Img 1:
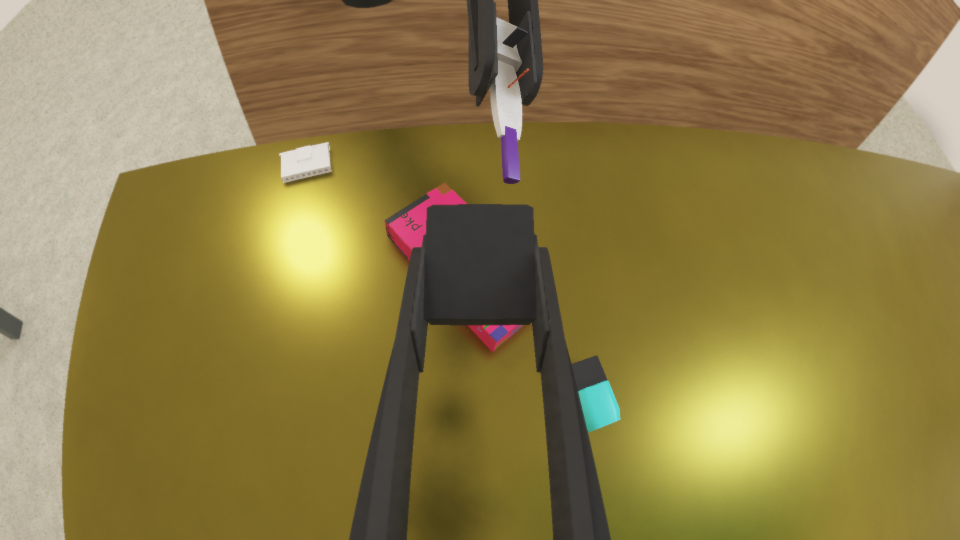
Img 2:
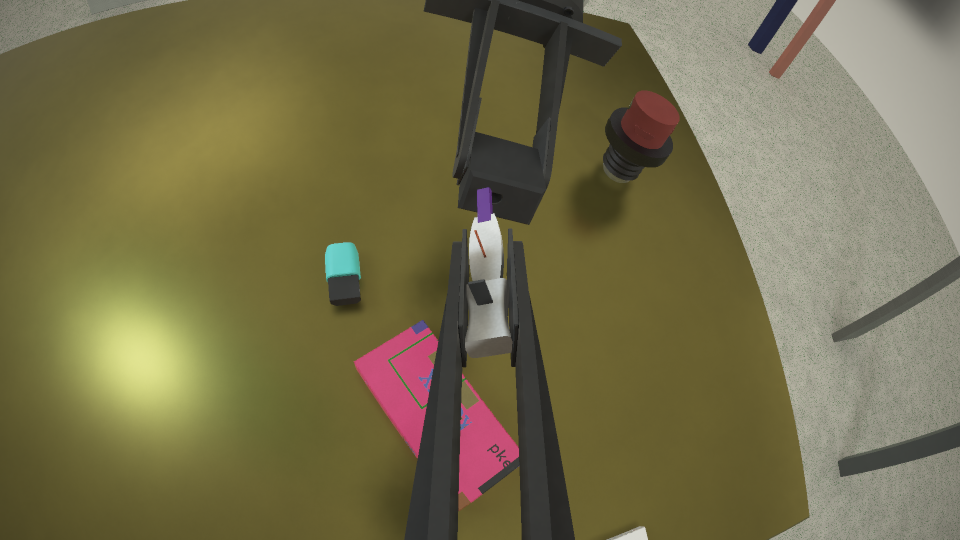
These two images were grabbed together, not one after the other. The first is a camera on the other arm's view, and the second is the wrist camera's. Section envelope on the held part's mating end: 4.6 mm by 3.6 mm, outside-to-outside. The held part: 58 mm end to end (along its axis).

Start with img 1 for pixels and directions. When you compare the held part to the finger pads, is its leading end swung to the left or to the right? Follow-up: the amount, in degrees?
1° right

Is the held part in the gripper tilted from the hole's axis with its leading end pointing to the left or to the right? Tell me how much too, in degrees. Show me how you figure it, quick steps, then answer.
Leading end at (511, 180)
50 mm back along its center line: (501, 44)
If it were straight, that would be at (506, 42)
The difference has a component of 4.4 px to the left
At about 3.12 px/mm, that's 4.4 / 3.12 = 1.4 mm
Its tail end leans asin(1.4 / 50) = 2° that way, so its leading end points to the right
Final answer: 2° right

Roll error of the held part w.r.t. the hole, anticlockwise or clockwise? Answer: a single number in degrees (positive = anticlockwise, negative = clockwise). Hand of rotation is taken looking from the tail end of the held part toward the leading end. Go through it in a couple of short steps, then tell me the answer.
Across its leading end, its midline runs from (504, 178) to (518, 182)
Matched to the hole, that would run from (502, 180) to (520, 180)
So it's rolled about 32° anticlockwise
Final answer: +32

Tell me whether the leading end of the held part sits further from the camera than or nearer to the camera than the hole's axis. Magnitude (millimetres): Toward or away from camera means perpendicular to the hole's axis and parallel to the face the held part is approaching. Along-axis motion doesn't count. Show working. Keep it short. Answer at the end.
Img 1: leading end at (511, 180), hole at (490, 212)
Img 2: leading end at (484, 191), hole at (494, 197)
Let g be the gap along the axis, d the offset away from img 1's camera, and s the offset to the right in img 1
s ≈ 5.9 mm
In img 1 it looks 8.6 mm out along the axis: 0.94 g - 0.35 d + 0.01 s = 8.6
In img 2 it looks -2.0 mm out along the axis: 0.59 g + 0.75 d - 0.31 s = -2.0
Solving: g = 7.0 mm, d = -5.7 mm
Final answer: 5.7 mm nearer

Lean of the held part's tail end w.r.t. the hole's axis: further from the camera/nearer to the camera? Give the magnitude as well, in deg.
1° further
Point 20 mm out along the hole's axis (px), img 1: (489, 148)
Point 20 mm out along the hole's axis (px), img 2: (495, 235)
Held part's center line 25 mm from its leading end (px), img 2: (486, 245)
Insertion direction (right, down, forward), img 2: [0.01, -0.72, 0.69]
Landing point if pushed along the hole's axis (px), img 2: (484, 179)
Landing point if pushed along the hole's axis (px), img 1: (512, 204)

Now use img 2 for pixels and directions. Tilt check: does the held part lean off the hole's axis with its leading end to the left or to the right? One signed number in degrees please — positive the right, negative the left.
-1
